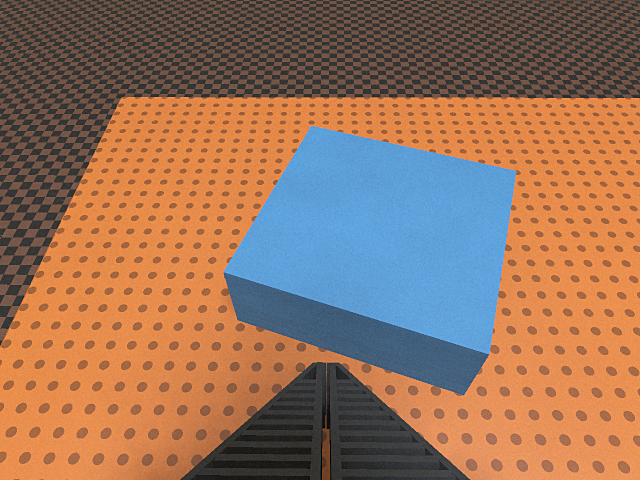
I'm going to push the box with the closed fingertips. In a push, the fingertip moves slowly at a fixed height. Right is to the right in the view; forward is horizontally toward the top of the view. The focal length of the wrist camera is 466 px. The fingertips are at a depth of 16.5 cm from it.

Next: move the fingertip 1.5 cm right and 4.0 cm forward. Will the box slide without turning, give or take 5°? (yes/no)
yes
